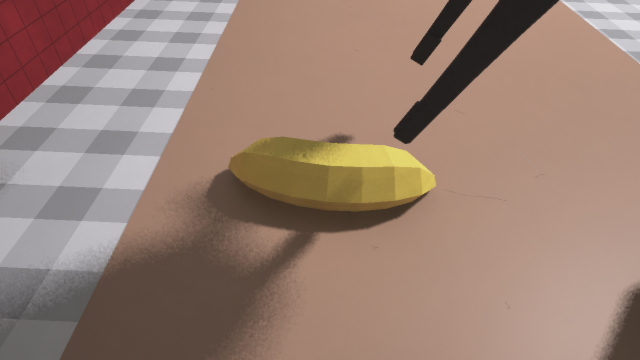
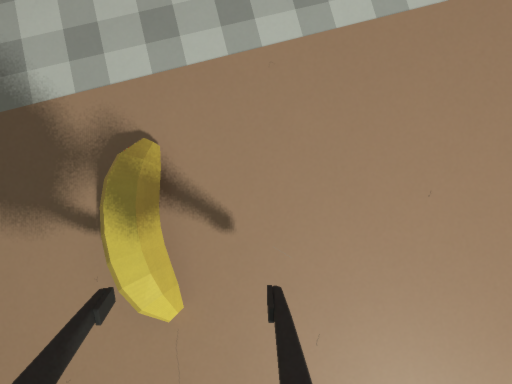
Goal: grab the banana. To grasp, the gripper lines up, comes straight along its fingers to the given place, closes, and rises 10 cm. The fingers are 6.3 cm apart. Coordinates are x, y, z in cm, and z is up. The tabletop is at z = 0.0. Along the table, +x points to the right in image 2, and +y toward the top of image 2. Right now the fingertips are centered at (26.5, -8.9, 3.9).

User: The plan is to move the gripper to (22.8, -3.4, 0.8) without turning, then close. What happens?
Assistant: It's held firmly, and lifts cleanly.

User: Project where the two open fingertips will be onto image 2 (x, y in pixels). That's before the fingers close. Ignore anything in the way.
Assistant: (72, 175) and (192, 174)
